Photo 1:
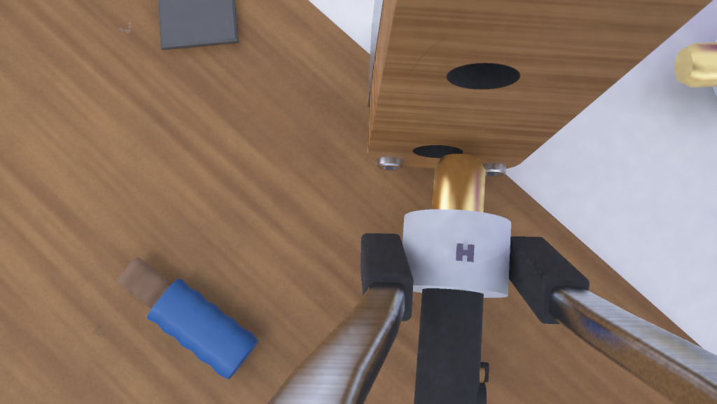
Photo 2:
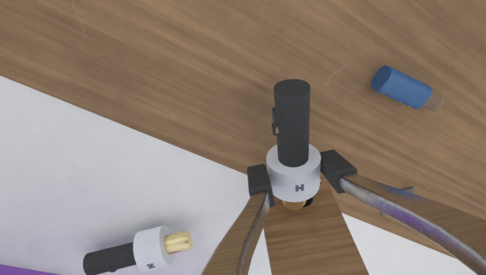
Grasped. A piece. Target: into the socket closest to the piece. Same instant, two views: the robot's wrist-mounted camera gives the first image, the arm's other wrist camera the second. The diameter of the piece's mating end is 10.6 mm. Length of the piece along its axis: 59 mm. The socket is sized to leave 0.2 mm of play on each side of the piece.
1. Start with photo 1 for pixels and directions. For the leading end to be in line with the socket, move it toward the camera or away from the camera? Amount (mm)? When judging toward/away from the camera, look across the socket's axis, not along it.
Away, 3.9 mm
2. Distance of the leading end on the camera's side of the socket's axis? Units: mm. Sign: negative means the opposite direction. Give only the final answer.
3.9
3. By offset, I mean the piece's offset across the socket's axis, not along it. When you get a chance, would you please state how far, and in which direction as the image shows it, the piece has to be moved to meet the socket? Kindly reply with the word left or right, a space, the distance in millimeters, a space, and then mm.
left 4.9 mm
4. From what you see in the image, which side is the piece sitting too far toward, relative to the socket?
The right
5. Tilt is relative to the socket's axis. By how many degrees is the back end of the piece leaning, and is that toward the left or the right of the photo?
1.8°, toward the left.
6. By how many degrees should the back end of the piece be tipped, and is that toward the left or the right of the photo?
1.8°, toward the right.
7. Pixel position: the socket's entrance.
(437, 151)
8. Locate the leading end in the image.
(460, 159)
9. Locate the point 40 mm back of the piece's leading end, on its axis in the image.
(449, 353)
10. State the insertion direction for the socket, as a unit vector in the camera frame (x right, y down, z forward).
[0.05, -0.98, 0.18]
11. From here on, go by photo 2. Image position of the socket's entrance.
(301, 198)
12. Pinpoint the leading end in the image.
(294, 203)
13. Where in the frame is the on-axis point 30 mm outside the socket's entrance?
(298, 148)
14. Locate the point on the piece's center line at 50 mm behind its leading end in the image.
(292, 110)
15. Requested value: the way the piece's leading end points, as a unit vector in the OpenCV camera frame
[0.11, 0.79, 0.60]
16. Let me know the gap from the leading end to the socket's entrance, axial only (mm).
2.6 mm
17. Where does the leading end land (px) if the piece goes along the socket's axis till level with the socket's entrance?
(294, 207)
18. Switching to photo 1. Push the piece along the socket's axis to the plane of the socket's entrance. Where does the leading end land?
(460, 147)
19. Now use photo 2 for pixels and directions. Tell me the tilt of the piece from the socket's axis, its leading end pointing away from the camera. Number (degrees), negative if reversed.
1.2
